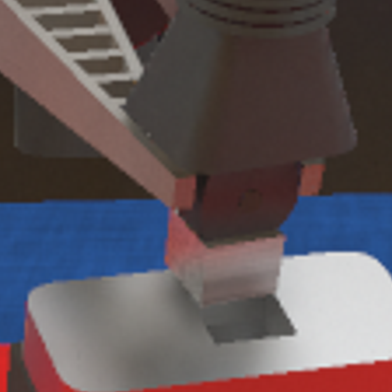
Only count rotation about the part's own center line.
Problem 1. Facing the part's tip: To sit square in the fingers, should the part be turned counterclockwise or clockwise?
Counterclockwise

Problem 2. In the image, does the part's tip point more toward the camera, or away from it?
Away
